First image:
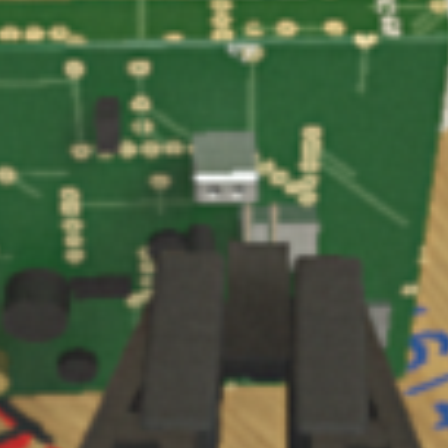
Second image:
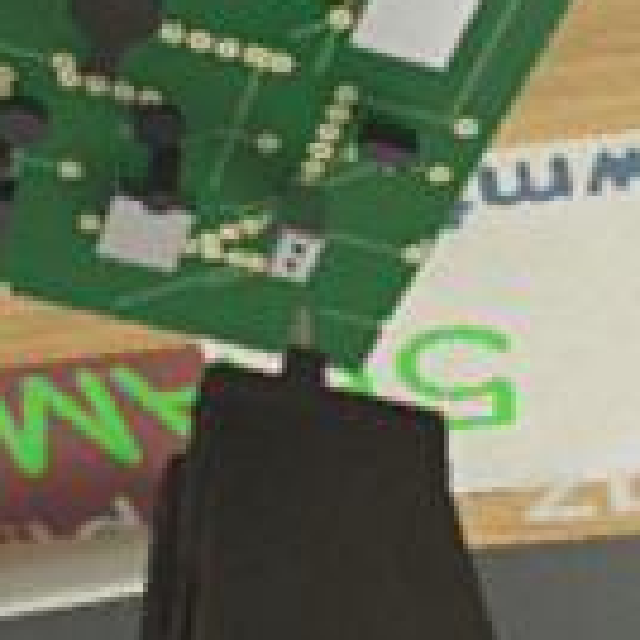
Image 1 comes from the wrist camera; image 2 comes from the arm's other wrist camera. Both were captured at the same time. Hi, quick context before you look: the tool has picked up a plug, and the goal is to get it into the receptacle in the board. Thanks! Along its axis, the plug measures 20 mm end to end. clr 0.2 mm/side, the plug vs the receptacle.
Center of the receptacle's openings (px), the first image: (226, 191)
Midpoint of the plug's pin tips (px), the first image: (260, 208)
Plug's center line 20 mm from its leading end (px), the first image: (255, 368)
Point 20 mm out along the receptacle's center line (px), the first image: (235, 344)
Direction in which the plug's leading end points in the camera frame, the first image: [0.00, -0.63, 0.78]
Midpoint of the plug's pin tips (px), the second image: (300, 319)
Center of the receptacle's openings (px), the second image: (293, 257)
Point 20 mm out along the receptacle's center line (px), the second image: (280, 435)
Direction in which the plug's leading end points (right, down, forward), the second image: [0.00, -0.63, 0.78]
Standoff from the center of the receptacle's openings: 4.4 mm
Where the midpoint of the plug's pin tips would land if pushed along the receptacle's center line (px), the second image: (302, 283)
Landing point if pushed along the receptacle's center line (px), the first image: (258, 177)

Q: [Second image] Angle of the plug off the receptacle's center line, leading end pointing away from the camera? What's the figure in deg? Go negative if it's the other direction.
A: +5

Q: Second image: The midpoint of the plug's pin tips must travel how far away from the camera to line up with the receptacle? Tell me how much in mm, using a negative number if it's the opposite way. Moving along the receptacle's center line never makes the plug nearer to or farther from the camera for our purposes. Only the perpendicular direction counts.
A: -3.7

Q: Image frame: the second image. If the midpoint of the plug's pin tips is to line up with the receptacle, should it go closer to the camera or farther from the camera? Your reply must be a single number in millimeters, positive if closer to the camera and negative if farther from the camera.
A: +3.7

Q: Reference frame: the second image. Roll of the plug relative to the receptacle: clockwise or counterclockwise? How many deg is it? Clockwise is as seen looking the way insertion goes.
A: Hard to tell from this view: somewhere between 8 degrees clockwise and 24 degrees counterclockwise. A closer look or another angle would help.

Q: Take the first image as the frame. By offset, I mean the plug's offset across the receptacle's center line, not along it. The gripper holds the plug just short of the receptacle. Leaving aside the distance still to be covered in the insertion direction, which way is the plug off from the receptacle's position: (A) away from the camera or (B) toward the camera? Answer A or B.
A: B

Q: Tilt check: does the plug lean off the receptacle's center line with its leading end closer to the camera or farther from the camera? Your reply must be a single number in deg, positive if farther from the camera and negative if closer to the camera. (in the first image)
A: 0
